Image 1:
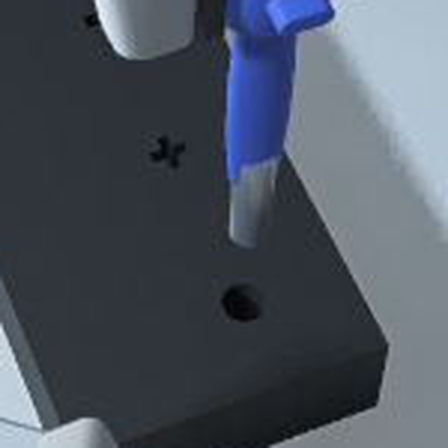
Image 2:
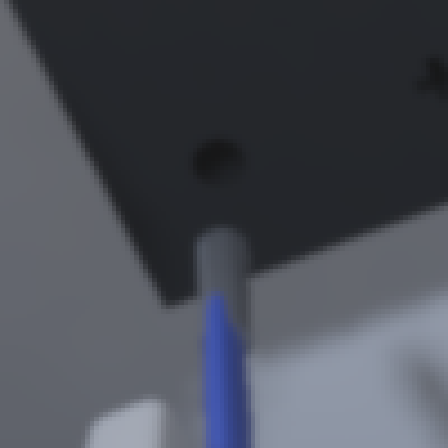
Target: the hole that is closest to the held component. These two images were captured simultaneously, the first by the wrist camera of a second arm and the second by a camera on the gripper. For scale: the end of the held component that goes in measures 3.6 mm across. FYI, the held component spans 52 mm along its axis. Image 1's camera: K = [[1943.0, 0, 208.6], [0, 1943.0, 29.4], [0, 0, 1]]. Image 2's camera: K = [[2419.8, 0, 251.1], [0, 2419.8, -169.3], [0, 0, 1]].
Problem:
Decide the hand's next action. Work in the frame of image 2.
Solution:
It's lined up and straight, so push it straight in.
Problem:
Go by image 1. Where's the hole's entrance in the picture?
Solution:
[243, 302]
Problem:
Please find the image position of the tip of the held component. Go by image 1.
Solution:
[249, 231]
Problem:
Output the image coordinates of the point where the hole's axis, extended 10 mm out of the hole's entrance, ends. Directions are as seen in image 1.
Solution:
[248, 244]
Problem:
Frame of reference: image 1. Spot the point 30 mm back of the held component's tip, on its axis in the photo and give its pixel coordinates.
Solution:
[266, 14]
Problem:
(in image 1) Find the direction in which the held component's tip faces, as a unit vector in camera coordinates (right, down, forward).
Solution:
[-0.03, 0.62, 0.78]
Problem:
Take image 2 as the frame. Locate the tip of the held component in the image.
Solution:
[222, 248]
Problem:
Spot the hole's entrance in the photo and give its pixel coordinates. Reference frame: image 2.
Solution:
[219, 162]
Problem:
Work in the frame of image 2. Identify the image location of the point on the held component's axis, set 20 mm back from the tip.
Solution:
[229, 417]
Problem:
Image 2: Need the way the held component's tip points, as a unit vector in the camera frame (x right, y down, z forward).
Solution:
[-0.03, -0.38, 0.92]
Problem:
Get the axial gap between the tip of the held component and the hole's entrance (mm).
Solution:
12.1 mm
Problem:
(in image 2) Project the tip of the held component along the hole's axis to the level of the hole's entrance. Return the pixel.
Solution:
[219, 162]
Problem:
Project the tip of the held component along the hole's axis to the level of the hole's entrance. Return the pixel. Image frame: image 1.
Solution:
[243, 302]
